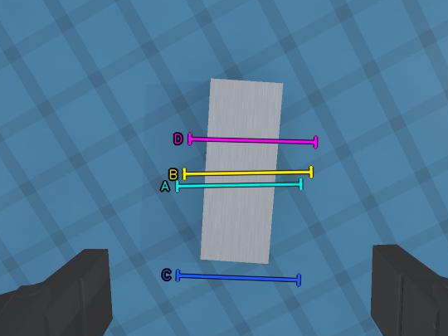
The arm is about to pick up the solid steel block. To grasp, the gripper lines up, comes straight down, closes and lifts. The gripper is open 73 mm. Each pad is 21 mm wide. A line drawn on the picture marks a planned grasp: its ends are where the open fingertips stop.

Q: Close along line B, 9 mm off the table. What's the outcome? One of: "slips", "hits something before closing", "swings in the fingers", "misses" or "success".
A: success
